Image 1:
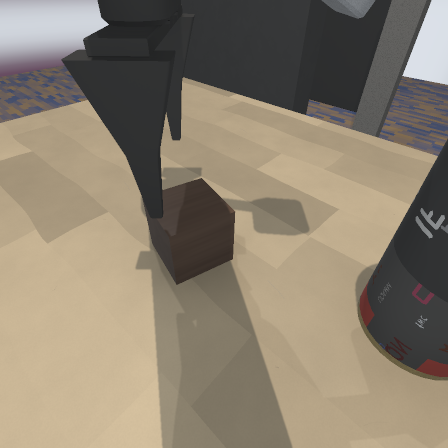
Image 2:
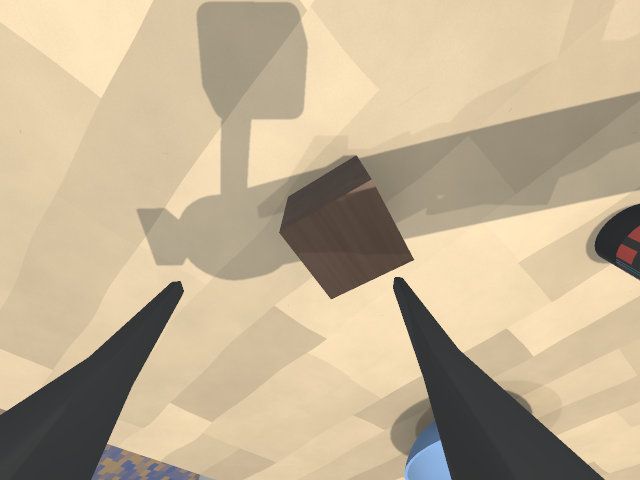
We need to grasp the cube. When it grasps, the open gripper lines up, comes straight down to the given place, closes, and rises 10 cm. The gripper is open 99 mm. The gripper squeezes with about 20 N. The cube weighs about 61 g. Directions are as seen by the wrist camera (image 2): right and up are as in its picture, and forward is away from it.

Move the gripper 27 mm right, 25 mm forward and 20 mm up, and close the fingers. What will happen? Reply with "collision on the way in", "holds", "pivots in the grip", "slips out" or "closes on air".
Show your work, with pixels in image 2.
Open fingertips: (252, 243) and (429, 240)
Their height above the table: 23 mm
Way in: clear.
The fingers overlap it by 23 mm from their tips.
Width at the pads: 55 mm
Once gripped, the pads press on it about 15° from head-on.
Weight: about 61 g
Center of mass: (344, 224), 12 mm horizontally from the middle of where it's gripped
The pads can hold that.
Answer: holds
